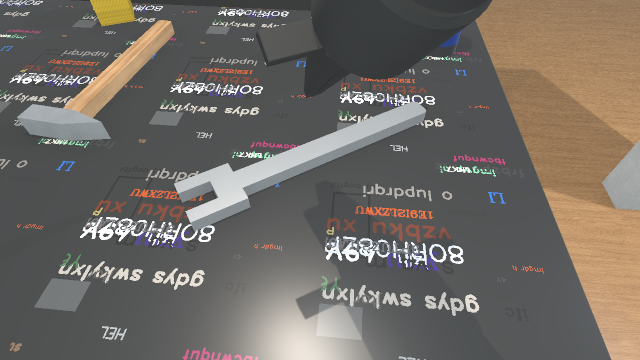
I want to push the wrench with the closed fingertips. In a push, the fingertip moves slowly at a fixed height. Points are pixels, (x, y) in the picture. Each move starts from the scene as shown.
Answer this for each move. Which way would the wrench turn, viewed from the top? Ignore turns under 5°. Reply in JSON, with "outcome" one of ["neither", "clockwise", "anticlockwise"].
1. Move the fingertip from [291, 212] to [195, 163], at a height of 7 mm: {"outcome": "clockwise"}
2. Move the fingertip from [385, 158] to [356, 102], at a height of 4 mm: {"outcome": "anticlockwise"}
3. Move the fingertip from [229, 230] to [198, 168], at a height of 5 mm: {"outcome": "clockwise"}
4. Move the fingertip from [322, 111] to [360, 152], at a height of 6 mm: {"outcome": "clockwise"}
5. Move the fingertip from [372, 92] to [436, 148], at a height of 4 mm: {"outcome": "clockwise"}
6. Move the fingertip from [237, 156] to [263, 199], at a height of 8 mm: {"outcome": "anticlockwise"}
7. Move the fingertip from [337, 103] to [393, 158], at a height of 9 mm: {"outcome": "clockwise"}
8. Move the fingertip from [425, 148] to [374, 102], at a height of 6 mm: {"outcome": "anticlockwise"}
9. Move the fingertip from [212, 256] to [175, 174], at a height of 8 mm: {"outcome": "clockwise"}
